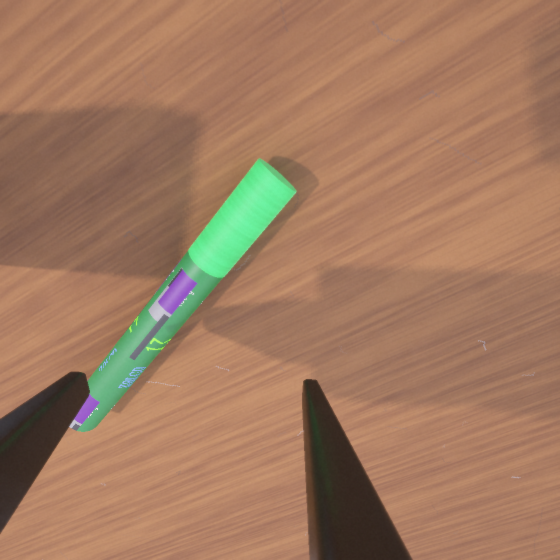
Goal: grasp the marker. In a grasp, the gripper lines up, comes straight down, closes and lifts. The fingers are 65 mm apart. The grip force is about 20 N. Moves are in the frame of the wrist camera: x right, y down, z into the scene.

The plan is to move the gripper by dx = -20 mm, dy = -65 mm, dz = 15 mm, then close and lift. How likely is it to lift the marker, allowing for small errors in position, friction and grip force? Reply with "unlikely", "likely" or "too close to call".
unlikely
